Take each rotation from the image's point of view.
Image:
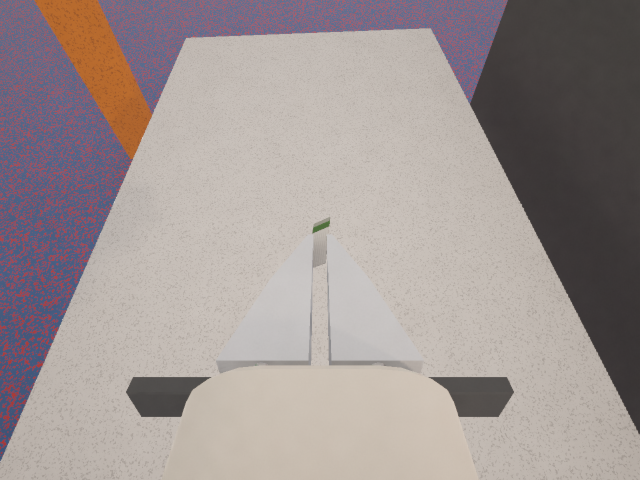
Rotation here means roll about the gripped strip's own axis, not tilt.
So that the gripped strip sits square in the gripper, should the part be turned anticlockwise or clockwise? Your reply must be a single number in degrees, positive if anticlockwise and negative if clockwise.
-30
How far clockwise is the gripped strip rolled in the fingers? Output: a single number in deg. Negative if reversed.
-30
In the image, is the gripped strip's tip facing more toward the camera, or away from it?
away
